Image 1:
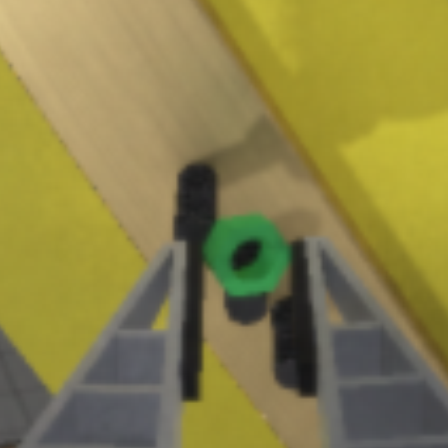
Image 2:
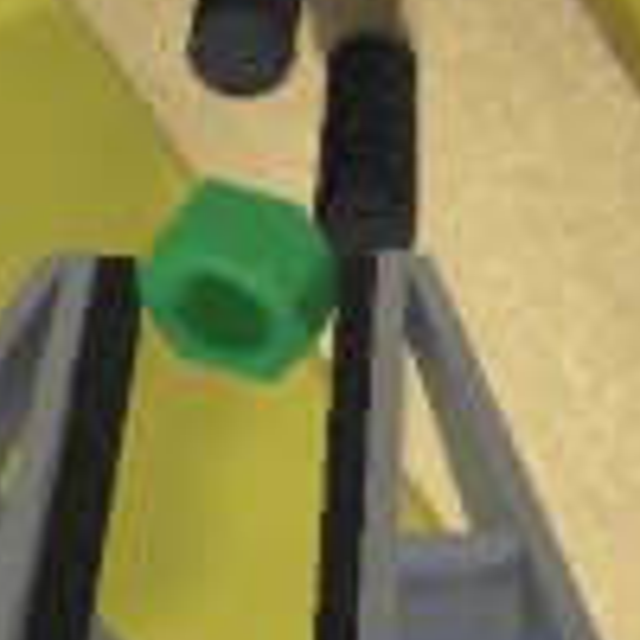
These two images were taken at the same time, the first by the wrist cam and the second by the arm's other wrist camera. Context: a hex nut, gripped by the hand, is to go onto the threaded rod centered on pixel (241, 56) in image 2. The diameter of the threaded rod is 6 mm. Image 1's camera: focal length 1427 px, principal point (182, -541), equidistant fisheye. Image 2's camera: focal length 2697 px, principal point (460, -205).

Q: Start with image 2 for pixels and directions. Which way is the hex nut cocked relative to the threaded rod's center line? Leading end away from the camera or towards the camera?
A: towards
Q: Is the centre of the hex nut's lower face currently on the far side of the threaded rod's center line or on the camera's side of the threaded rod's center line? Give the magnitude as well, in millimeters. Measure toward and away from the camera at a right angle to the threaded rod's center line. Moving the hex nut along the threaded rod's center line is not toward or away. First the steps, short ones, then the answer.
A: Image 2: leading end at (260, 247), threaded rod at (241, 56)
Image 1: leading end at (239, 248), threaded rod at (246, 308)
Let g be the gap along the axis, d the offset away from image 2's camera, and s the offset to the right in image 2
s ≈ 2.3 mm
In image 2 it looks 10.2 mm out along the axis: 0.54 g + 0.84 d - 0.01 s = 10.2
In image 1 it looks -8.3 mm out along the axis: 0.55 g - 0.83 d - 0.11 s = -8.3
Solving: g = 1.9 mm, d = 11.0 mm
Answer: 11.0 mm to the far side
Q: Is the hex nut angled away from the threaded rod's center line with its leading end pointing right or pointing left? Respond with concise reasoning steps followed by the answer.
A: Leading end at (260, 247)
10 mm back along its center line: (182, 382)
If it were straight, that would be at (247, 363)
The difference has a component of 62.2 px left
At about 19.25 px/mm, that's 62.2 / 19.25 = 3.2 mm
Its back end leans asin(3.2 / 10) = 19° that way, so its leading end points right
Answer: right
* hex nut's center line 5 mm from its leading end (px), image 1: (253, 259)
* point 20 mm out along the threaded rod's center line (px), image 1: (248, 393)
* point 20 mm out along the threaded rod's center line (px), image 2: (210, 285)
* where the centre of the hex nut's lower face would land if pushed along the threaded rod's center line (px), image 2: (262, 225)
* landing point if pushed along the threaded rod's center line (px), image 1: (238, 241)
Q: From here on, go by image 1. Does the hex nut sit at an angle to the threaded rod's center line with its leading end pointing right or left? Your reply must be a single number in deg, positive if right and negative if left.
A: -21
